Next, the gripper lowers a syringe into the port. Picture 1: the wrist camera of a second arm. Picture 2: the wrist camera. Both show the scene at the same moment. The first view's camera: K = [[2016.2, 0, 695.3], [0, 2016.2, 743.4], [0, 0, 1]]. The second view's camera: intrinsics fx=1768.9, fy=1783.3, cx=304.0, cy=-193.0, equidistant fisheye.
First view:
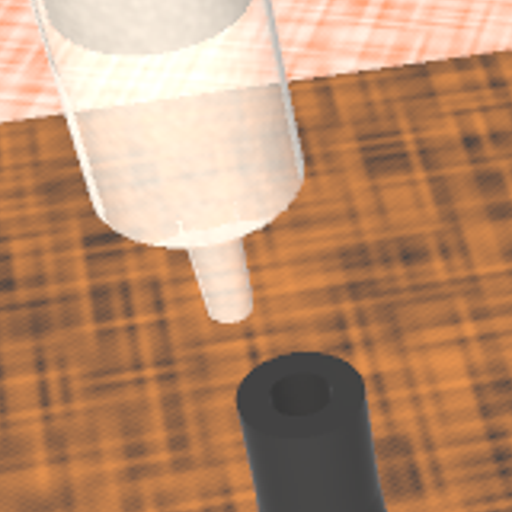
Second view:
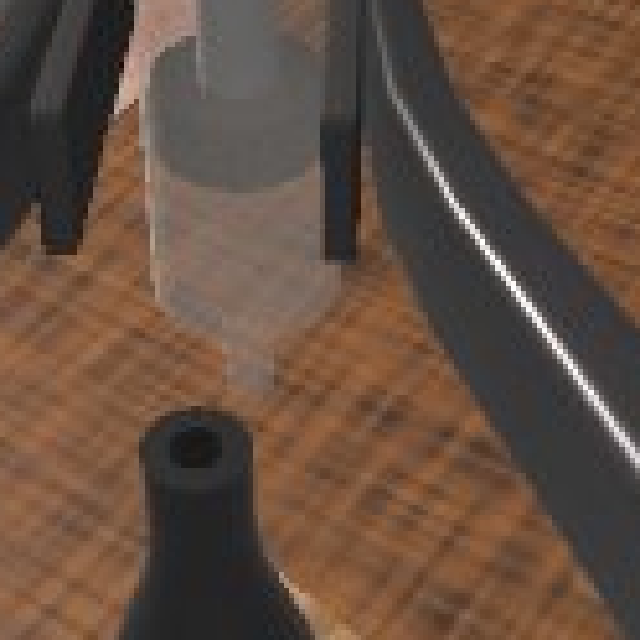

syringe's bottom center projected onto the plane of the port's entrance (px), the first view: (244, 374)
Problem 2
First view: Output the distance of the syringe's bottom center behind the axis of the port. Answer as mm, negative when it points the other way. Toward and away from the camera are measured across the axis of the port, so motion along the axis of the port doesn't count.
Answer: 3.5
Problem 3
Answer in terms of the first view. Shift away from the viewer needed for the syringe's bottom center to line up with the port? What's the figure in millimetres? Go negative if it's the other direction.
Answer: -3.5
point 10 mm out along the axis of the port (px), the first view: (283, 297)
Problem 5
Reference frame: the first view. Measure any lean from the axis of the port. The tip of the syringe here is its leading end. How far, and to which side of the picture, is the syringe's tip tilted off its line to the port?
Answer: 2° to the right
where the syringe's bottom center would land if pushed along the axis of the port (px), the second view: (252, 436)
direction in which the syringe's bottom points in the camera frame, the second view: [0.01, 0.90, 0.44]
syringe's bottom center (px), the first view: (230, 307)
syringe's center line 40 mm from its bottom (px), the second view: (235, 12)
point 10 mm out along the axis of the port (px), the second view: (189, 374)
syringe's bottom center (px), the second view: (250, 385)
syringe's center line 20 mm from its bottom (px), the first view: (176, 93)
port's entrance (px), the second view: (195, 448)
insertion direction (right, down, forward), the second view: [0.01, 0.88, 0.47]
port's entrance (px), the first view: (300, 394)
